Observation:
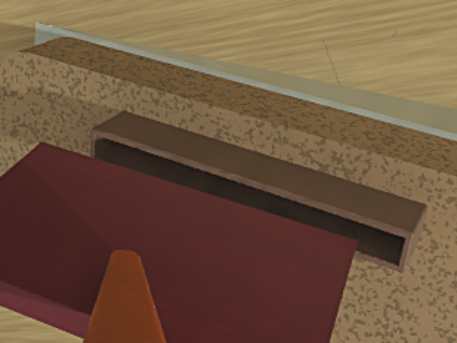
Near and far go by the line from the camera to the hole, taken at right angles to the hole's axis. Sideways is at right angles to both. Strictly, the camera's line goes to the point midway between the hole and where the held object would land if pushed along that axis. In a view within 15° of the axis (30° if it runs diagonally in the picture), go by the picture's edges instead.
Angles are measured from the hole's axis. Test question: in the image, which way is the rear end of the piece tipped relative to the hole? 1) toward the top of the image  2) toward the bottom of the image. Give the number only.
2
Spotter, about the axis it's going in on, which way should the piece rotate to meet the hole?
Counterclockwise
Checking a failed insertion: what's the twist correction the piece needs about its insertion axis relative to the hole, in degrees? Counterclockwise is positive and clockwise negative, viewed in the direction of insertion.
2.7°
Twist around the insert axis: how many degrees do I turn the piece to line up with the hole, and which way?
2.7°, counterclockwise
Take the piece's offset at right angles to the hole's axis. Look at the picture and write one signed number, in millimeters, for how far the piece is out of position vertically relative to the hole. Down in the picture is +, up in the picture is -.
-5.6 mm
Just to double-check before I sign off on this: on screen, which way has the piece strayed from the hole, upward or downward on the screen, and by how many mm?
Upward, 5.6 mm
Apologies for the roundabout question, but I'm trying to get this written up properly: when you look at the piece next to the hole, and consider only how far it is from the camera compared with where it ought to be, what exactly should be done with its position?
Move it closer to the camera
